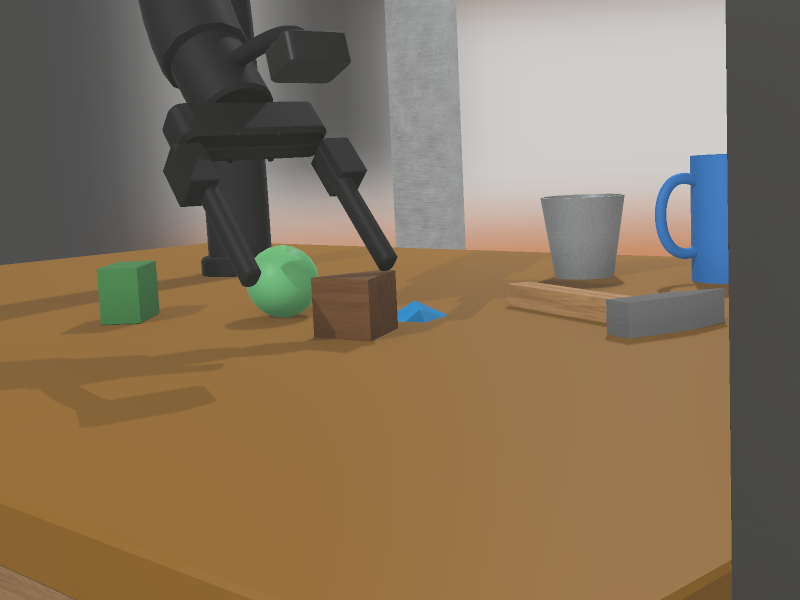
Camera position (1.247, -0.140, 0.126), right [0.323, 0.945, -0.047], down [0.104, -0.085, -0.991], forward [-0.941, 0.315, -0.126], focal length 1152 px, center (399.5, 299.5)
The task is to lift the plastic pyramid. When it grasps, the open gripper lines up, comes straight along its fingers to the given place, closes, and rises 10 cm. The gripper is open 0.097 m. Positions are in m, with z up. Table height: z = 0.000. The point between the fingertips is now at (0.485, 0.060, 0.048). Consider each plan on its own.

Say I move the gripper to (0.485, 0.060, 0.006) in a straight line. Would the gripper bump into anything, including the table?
Yes

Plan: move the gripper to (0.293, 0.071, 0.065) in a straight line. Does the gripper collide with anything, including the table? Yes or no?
No

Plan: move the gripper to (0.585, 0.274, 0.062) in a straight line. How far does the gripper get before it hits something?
All the way

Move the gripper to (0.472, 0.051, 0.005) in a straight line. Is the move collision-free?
No.
